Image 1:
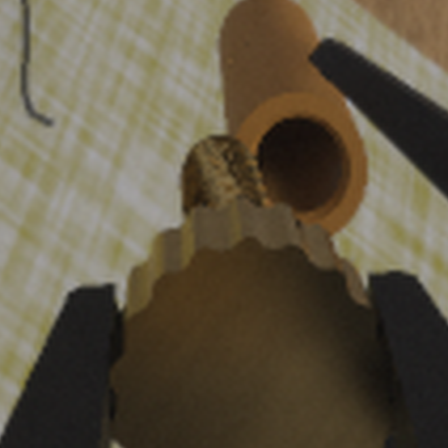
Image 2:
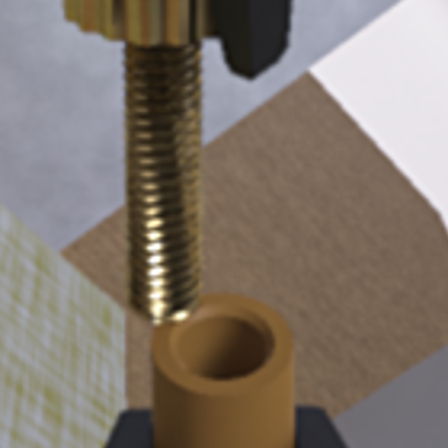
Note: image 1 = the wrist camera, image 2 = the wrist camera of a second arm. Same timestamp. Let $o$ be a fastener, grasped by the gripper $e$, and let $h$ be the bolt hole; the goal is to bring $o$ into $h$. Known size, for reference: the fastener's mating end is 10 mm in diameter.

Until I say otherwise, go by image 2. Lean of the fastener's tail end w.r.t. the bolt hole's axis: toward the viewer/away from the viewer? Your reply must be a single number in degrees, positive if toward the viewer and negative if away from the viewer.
1
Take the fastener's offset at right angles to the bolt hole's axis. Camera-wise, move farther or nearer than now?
Nearer
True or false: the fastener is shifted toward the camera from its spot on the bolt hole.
False
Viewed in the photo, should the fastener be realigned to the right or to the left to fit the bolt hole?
Right
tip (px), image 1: (219, 176)
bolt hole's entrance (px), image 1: (299, 167)
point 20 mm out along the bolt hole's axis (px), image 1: (317, 237)
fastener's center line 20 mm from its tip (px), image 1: (230, 248)
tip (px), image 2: (164, 297)
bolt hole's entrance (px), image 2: (222, 340)
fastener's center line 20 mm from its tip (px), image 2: (163, 153)
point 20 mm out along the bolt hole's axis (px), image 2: (220, 185)
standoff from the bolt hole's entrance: 1 mm
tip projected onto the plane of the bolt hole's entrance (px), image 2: (164, 302)
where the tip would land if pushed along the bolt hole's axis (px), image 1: (219, 174)
